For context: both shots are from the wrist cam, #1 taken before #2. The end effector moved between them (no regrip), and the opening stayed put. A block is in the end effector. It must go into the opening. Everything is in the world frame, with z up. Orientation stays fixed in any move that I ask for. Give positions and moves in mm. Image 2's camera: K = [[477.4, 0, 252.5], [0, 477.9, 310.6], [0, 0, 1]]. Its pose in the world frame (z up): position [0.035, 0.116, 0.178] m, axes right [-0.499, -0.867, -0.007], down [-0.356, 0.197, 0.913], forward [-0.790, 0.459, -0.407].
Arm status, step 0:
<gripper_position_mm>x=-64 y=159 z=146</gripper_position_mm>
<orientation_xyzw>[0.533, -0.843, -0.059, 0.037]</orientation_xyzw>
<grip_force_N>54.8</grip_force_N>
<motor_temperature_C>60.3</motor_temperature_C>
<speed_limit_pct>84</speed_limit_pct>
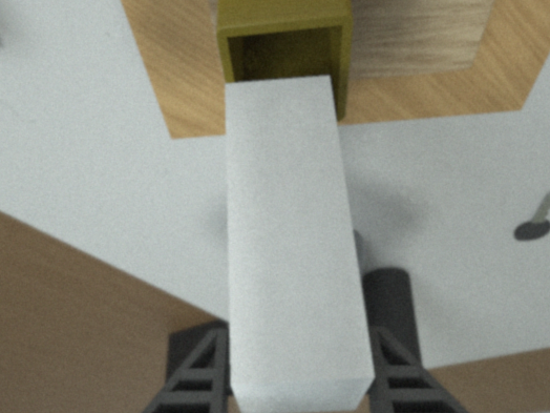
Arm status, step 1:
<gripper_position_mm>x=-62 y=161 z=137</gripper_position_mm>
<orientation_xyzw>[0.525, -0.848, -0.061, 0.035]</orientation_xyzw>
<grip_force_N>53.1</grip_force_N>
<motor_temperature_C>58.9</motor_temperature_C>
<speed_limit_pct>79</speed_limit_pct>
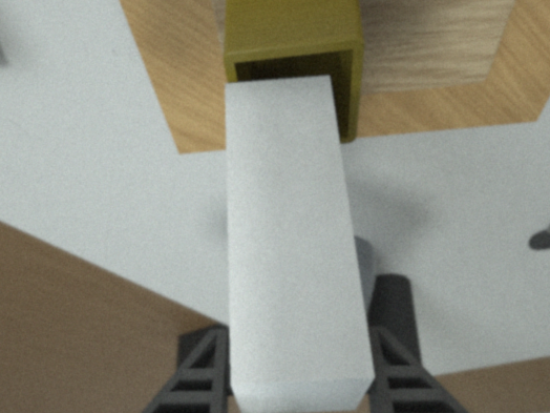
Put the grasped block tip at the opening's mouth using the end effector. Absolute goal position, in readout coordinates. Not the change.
x=-61 y=154 z=135

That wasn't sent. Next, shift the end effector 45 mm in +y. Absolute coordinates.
x=-62 y=206 z=137
